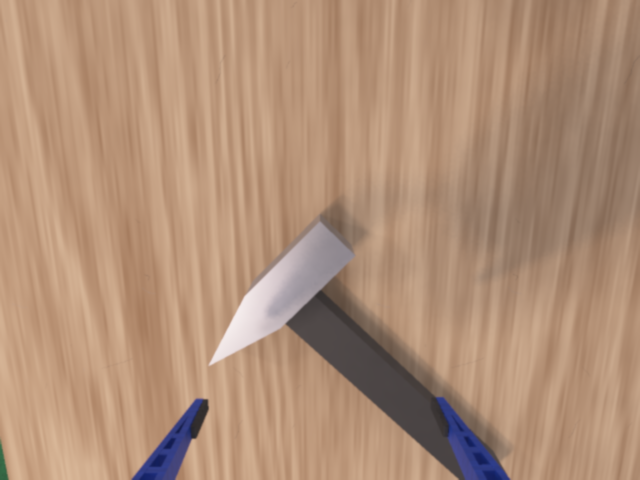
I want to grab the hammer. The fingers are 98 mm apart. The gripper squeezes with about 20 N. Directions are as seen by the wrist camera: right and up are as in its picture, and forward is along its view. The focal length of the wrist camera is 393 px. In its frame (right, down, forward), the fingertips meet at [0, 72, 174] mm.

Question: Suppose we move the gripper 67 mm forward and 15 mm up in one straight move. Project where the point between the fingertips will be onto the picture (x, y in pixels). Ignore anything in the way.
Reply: [319, 333]

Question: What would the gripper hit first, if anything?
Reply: The hammer

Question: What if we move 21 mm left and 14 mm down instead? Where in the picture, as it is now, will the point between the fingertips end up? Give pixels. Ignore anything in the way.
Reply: [271, 435]

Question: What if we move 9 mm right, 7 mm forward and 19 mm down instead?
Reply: [338, 437]

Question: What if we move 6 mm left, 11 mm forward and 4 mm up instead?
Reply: [306, 385]

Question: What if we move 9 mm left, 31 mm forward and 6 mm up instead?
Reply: [302, 367]

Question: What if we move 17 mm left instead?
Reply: [282, 403]

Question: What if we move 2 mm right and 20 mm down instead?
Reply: [323, 447]

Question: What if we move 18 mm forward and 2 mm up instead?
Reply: [319, 384]
